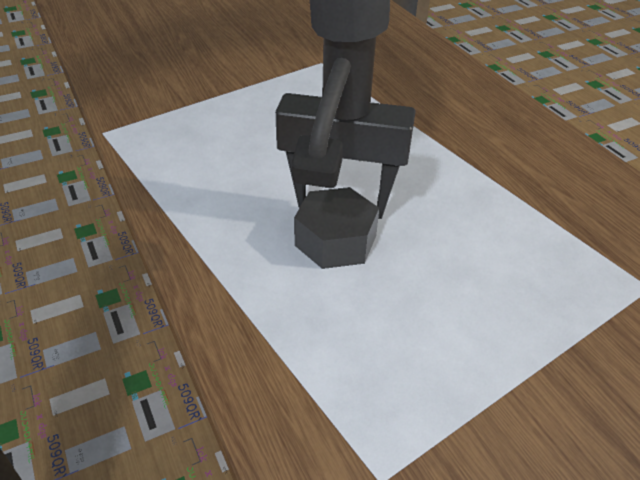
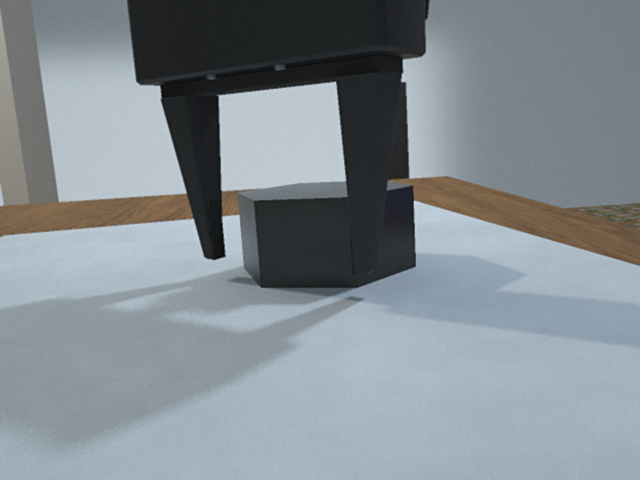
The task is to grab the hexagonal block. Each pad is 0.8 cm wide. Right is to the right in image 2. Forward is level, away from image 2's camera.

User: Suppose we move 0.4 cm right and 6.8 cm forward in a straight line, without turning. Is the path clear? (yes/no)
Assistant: no
